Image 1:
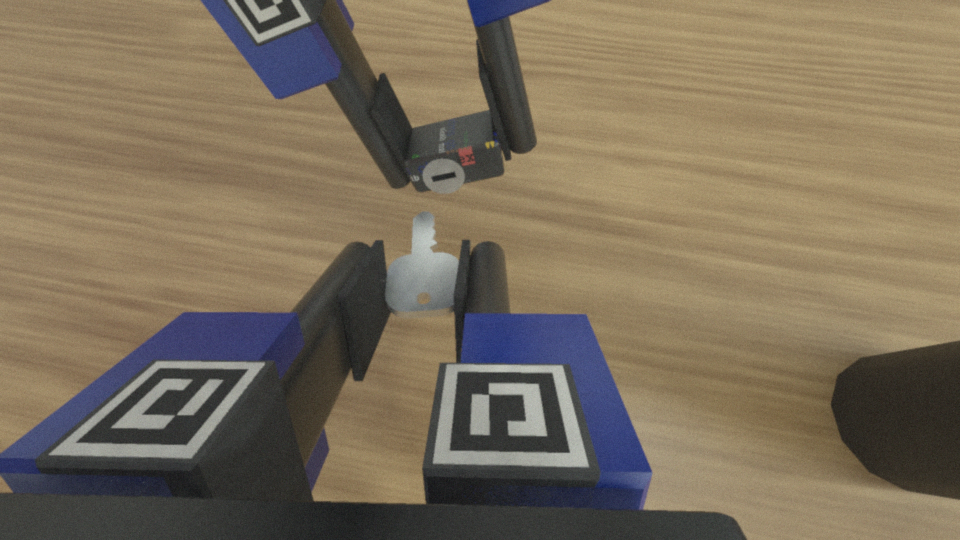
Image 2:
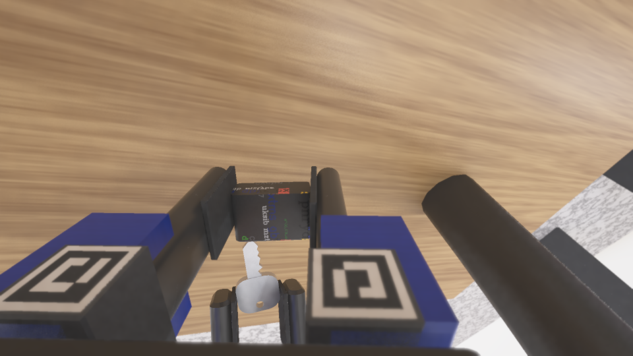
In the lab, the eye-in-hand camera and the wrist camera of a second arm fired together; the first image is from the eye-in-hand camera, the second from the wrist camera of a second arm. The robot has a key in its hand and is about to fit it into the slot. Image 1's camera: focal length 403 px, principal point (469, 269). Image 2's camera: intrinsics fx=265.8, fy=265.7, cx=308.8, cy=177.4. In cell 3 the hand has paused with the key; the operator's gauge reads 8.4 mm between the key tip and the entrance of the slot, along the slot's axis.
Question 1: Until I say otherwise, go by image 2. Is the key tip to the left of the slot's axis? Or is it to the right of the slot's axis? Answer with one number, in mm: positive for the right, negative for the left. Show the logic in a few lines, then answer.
Tip at (250, 240), slot at (264, 232)
Gap along the axis ≈ 8.4 mm
Pushed straight in, it lands at (248, 224)
Its miss has a component of 15.5 px to the left
Scale that way ≈ 2.3 px/mm
Offset = 15.5 / 2.3 = 6.7 mm
So: -6.7
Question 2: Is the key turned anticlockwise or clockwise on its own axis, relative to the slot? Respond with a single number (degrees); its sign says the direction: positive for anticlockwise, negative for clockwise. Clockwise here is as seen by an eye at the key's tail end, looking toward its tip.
-12
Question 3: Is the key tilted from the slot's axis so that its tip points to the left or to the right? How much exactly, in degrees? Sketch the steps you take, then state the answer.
Tip at (250, 240)
30 mm back along its center line: (258, 292)
If it were straight, that would be at (255, 292)
The difference has a component of 3.3 px to the right
At about 2.05 px/mm, that's 3.3 / 2.05 = 1.6 mm
Its tail end leans asin(1.6 / 30) = 3° that way, so its tip points to the left
So: Left, 3 degrees
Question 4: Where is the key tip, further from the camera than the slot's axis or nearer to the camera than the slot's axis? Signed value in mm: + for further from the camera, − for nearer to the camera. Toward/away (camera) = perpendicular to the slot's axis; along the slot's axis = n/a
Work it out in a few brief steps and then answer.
Image 2: tip at (250, 240), slot at (264, 232)
Image 1: tip at (425, 213), slot at (443, 176)
Let g be the gap along the axis, d the offset away from image 2's camera, and s the offset to the right in image 2
s ≈ -6.7 mm
In image 2 it looks 3.3 mm out along the axis: 0.87 g - 0.5 d - 0.02 s = 3.3
In image 1 it looks 12.3 mm out along the axis: 0.58 g + 0.8 d - 0.13 s = 12.3
Solving: g = 8.4 mm, d = 8.2 mm
So: 8.2
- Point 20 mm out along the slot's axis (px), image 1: (441, 217)
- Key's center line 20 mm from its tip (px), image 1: (424, 257)
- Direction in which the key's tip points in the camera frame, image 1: [-0.06, -0.74, 0.67]
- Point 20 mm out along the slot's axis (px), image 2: (267, 270)
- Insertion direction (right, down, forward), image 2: [-0.01, -0.95, -0.32]
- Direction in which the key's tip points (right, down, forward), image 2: [-0.06, -0.94, -0.33]
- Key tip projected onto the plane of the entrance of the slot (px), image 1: (427, 197)
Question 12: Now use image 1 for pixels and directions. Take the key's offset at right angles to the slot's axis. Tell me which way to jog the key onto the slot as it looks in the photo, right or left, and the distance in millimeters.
Right, 5.1 millimeters
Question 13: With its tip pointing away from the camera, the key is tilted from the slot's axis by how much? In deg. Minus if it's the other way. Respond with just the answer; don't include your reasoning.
1
